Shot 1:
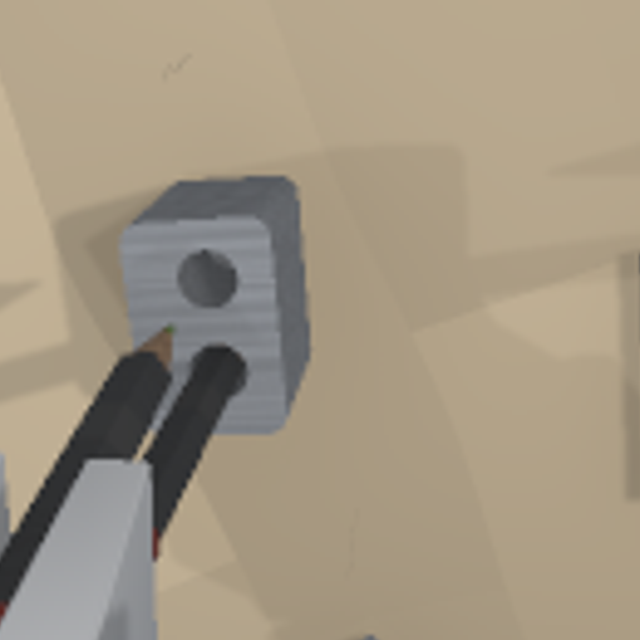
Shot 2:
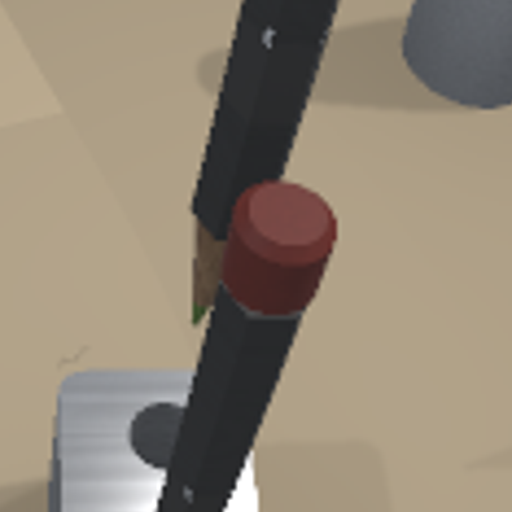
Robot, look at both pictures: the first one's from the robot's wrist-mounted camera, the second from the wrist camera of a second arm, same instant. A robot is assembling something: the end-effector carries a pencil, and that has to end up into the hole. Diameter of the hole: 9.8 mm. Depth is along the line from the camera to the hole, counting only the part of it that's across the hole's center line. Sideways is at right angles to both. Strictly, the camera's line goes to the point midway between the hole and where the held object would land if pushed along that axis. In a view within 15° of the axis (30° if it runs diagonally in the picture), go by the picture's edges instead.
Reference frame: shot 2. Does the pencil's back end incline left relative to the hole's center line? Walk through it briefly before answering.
Leading end at (195, 323)
30 mm back along its center line: (253, 135)
If it were straight, that would be at (238, 134)
The difference has a component of 14.3 px right
At about 11.0 px/mm, that's 14.3 / 11.0 = 1.3 mm
Its back end leans asin(1.3 / 30) = 2° that way, so its leading end points left
Final answer: no
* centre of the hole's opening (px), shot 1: (207, 279)
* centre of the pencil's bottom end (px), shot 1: (171, 326)
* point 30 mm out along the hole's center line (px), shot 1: (161, 346)
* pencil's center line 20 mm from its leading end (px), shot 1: (140, 380)
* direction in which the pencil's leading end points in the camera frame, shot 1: [0.01, -0.50, 0.87]
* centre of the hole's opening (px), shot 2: (166, 436)
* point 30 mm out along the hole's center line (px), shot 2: (202, 299)
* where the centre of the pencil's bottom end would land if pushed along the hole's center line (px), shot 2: (167, 430)
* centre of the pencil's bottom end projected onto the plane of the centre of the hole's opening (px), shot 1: (207, 274)
